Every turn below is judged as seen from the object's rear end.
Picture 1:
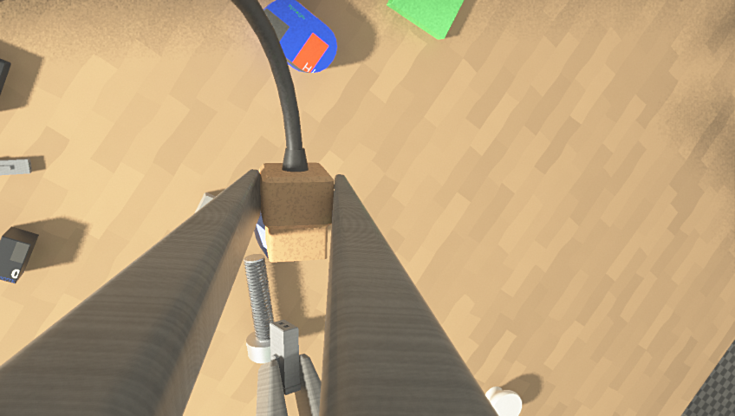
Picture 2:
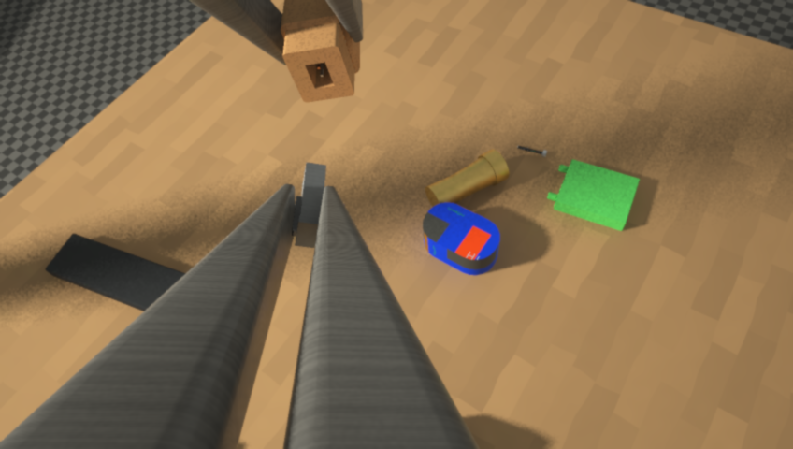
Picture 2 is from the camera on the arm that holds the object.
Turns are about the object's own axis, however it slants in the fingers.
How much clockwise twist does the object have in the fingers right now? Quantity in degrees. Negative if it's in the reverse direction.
8

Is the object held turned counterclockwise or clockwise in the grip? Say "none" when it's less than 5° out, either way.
clockwise
